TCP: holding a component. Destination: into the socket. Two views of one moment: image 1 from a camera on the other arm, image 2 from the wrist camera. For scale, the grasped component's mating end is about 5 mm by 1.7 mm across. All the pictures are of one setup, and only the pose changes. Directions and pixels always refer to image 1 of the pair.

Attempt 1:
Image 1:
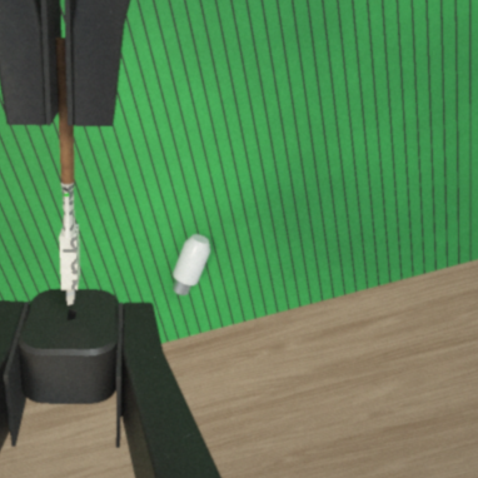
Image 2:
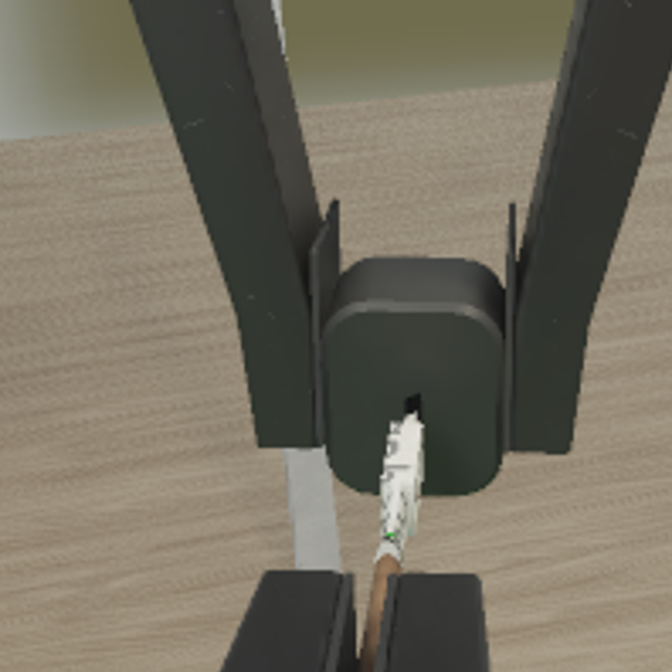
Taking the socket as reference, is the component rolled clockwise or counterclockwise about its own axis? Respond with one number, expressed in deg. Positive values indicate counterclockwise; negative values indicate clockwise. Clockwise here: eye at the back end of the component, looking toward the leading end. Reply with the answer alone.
0
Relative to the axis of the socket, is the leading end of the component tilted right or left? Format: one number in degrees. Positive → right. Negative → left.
0

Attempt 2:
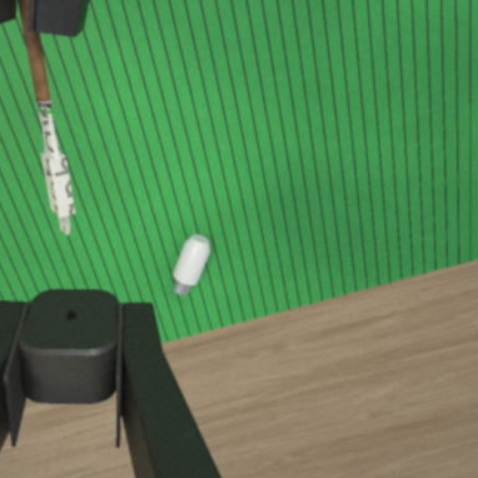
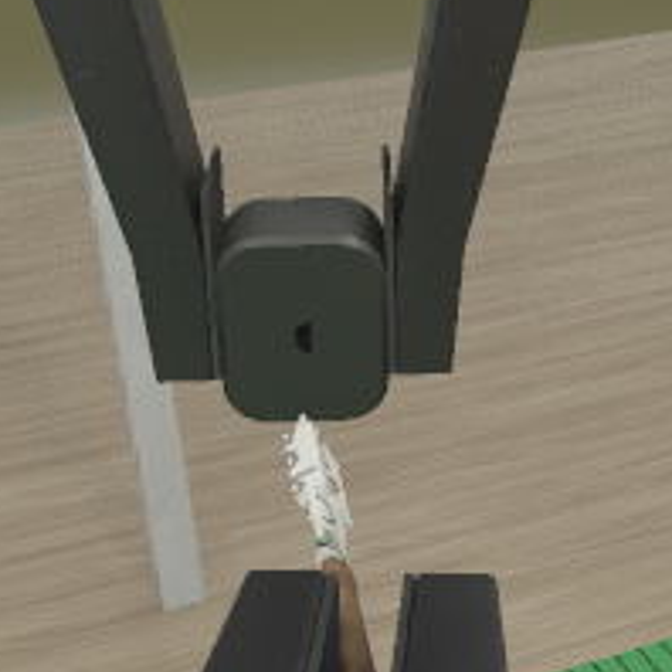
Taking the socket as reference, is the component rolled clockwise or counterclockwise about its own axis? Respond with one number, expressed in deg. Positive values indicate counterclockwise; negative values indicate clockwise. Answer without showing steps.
24
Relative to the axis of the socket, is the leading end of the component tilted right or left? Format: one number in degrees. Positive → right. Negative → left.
7

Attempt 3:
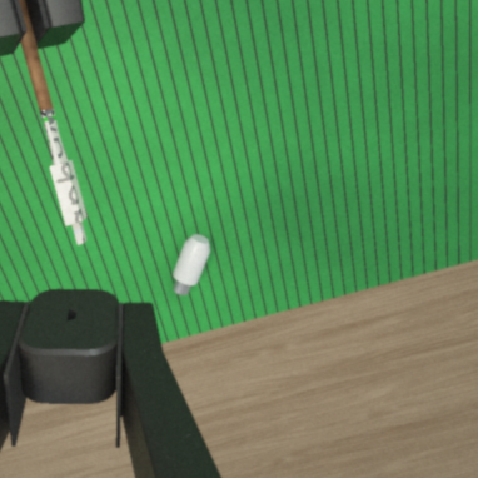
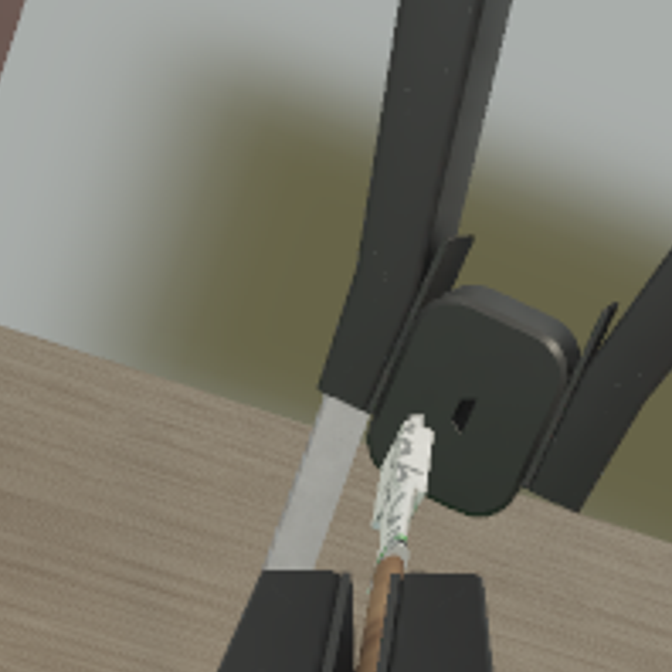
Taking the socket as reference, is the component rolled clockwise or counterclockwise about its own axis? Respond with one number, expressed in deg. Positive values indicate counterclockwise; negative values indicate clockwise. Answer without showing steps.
-3
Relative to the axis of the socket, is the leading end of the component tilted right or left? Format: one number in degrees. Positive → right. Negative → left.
14

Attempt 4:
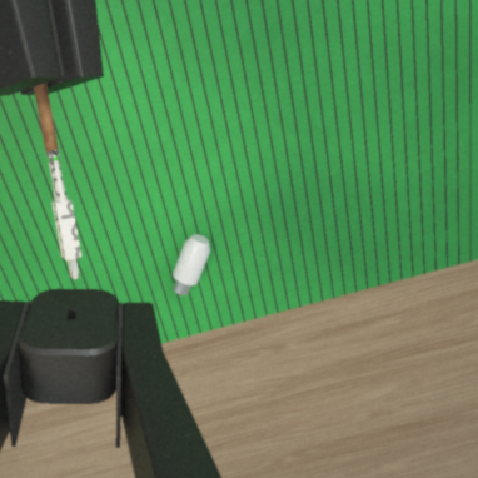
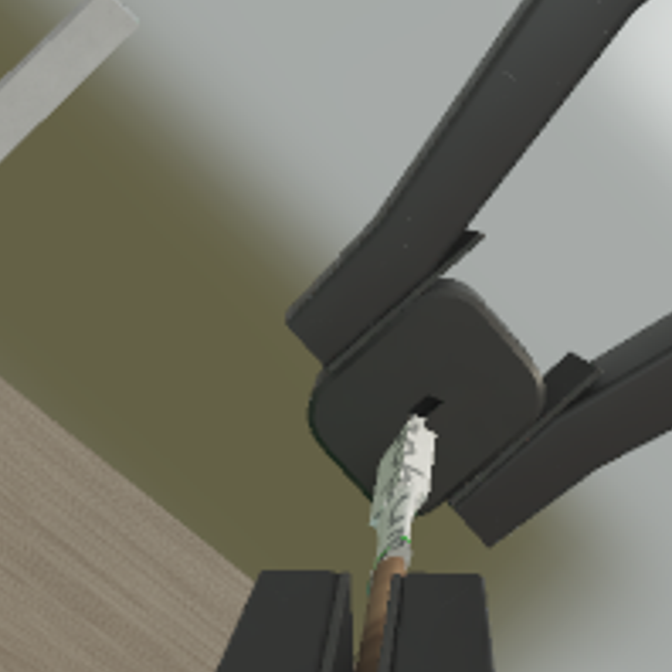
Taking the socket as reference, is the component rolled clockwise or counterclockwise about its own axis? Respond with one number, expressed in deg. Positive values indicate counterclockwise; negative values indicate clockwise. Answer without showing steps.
18
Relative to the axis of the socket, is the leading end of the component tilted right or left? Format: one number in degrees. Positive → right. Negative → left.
9
